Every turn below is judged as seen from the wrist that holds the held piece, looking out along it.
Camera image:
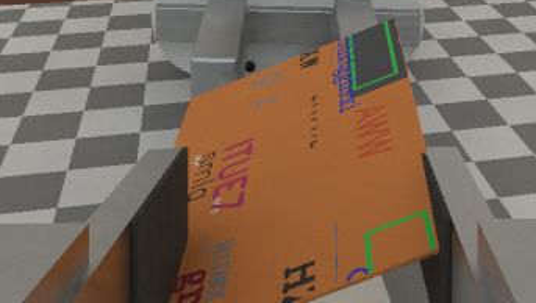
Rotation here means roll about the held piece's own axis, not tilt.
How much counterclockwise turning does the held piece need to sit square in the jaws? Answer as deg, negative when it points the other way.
-22
